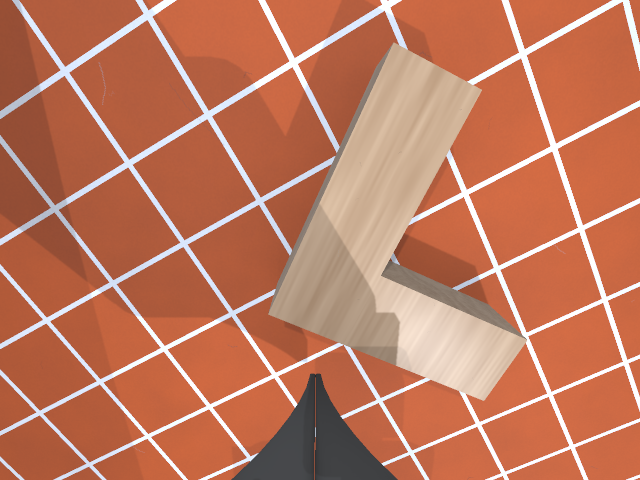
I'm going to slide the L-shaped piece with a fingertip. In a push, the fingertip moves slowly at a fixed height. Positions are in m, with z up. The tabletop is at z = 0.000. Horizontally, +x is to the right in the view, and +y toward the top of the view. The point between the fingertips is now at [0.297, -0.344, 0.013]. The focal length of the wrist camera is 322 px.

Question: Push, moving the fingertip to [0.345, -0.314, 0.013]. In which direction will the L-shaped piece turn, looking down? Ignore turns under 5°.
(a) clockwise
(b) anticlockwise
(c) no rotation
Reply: b

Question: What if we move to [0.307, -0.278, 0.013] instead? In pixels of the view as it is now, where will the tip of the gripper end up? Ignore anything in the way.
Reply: [341, 235]

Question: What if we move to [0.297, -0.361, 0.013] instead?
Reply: [315, 416]

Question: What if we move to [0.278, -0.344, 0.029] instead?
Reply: [265, 413]
